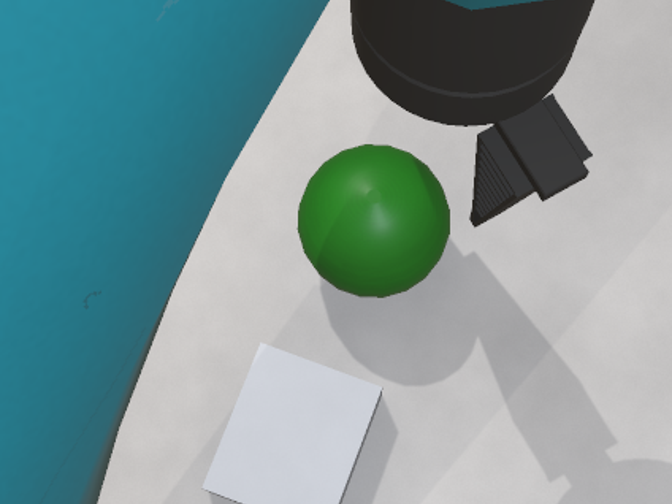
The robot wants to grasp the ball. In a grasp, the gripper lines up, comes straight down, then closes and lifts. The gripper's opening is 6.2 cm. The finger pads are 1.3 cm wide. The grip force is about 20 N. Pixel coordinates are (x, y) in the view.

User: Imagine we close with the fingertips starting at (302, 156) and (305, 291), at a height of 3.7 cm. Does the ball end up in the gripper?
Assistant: No
